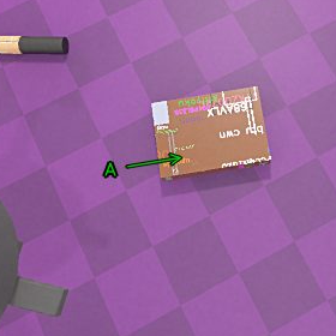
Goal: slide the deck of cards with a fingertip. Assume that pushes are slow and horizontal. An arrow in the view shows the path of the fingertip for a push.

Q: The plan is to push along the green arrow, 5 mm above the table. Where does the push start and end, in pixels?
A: From (127, 166) to (180, 157)

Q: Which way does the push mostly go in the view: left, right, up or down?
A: right

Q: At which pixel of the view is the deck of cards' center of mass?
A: (211, 133)

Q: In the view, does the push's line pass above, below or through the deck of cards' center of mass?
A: Below it

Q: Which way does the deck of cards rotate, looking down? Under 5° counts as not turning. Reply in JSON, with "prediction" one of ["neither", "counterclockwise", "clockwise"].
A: {"prediction": "counterclockwise"}
